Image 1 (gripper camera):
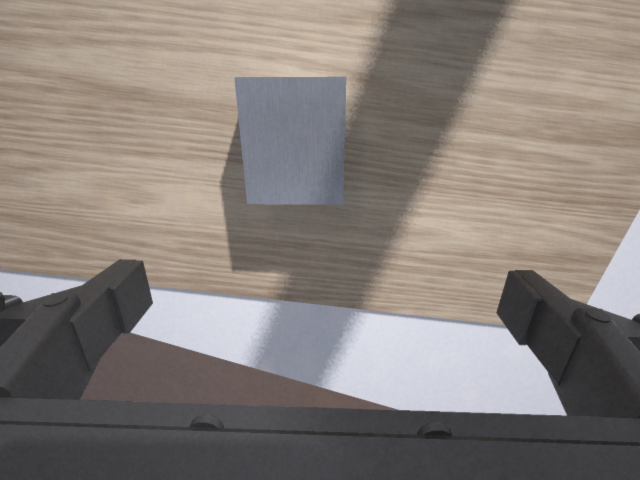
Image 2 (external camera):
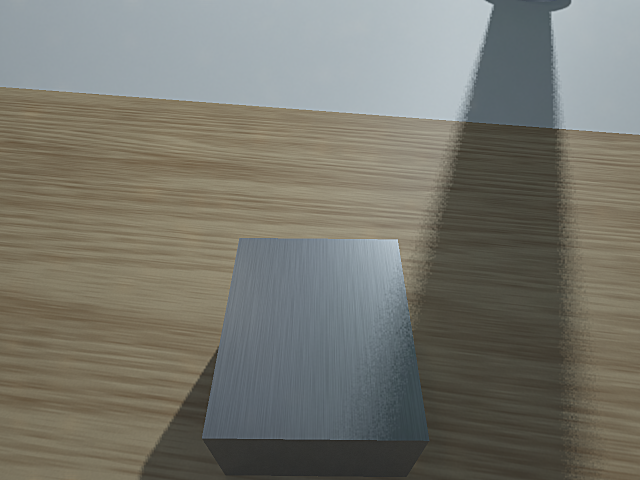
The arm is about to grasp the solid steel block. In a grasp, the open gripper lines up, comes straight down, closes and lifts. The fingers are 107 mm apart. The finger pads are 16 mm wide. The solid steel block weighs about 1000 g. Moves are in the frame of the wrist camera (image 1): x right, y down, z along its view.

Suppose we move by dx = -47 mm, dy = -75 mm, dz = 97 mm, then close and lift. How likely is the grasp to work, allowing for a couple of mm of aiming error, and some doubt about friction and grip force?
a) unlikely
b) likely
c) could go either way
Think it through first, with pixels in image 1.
Open fingertips: (152, 135) and (333, 139)
Their height above the table: 15 mm
Way in: a finger hits the solid steel block at (334, 130).
Answer: a

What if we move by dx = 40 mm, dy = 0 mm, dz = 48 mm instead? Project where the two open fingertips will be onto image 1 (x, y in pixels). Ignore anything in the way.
(292, 268) and (533, 275)

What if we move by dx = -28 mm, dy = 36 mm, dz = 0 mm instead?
(57, 400) and (408, 411)

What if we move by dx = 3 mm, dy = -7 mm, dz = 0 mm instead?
(157, 258) and (510, 267)

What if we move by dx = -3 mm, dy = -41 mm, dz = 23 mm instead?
(173, 165) and (460, 171)
